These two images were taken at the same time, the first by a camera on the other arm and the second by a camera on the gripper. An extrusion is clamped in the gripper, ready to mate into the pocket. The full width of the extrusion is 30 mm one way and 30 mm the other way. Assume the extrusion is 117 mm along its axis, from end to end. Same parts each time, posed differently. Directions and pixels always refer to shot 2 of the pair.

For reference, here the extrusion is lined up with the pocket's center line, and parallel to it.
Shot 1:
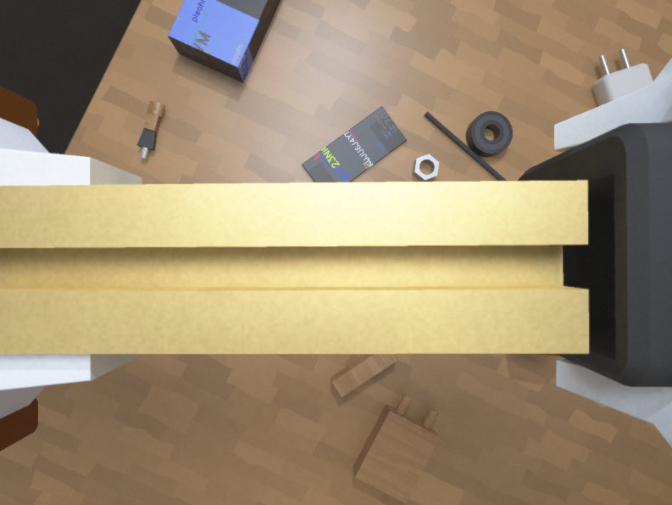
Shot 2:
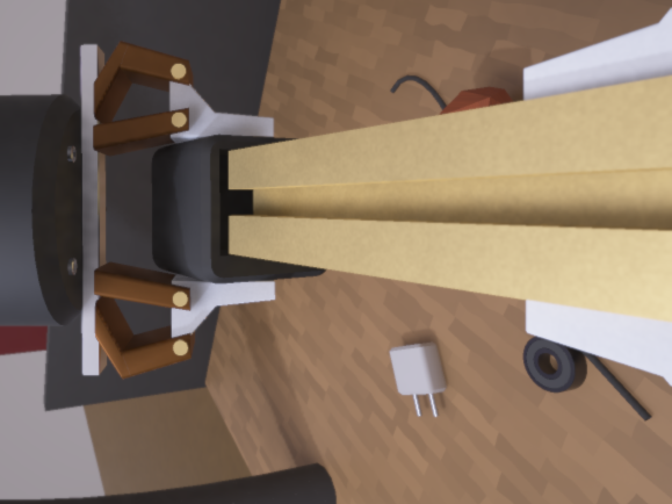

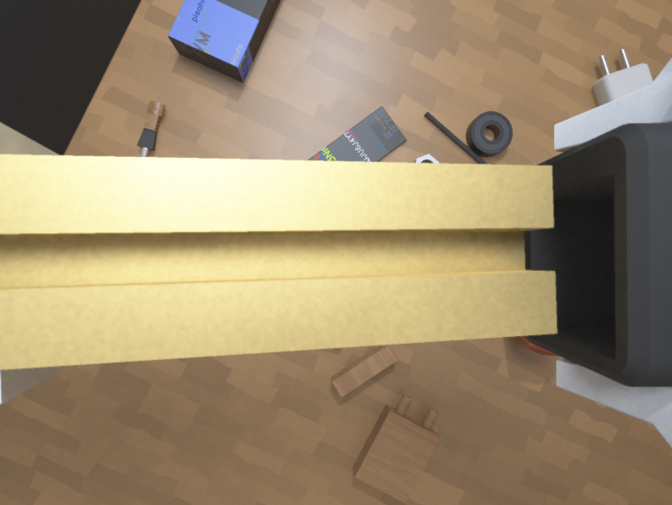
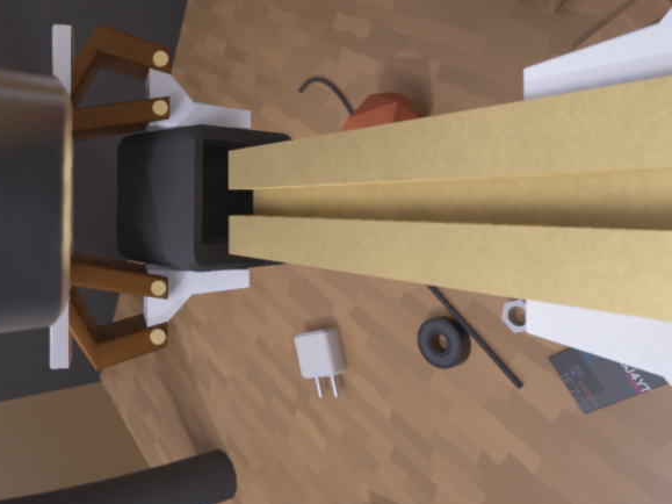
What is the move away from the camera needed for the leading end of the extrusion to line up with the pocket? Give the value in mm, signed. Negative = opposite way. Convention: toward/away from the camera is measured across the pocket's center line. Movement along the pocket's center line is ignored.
-1.7

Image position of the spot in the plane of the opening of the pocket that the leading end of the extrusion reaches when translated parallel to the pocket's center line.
(245, 201)

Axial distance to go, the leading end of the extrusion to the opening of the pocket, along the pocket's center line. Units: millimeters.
11.8 mm
